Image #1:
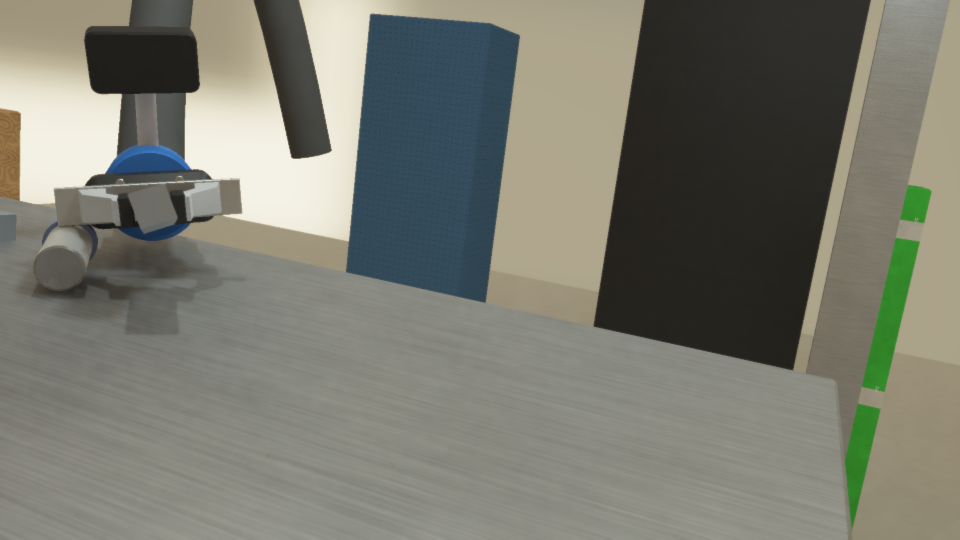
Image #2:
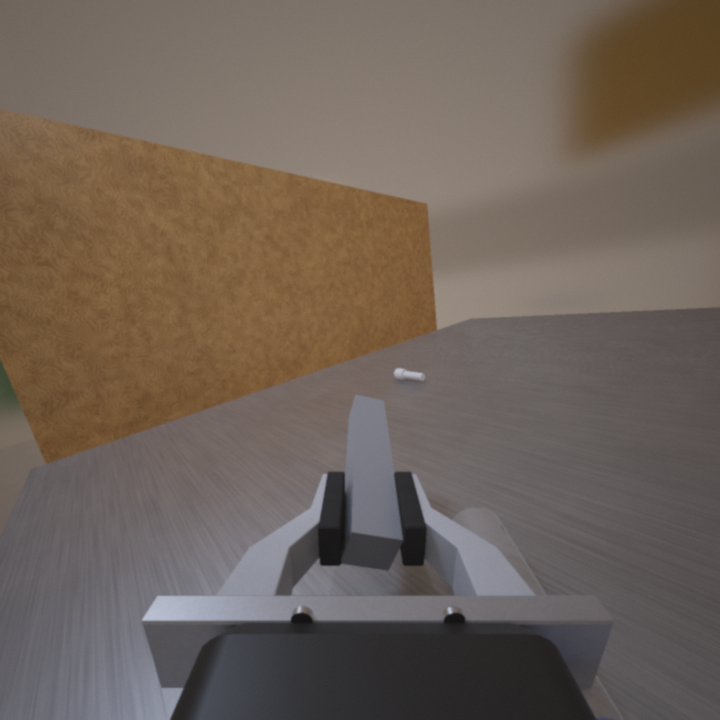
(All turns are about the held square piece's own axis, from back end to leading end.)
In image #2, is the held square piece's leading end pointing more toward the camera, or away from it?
Away
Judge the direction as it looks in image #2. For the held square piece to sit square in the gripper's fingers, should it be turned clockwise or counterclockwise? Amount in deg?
14° counterclockwise
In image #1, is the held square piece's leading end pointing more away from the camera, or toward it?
Toward
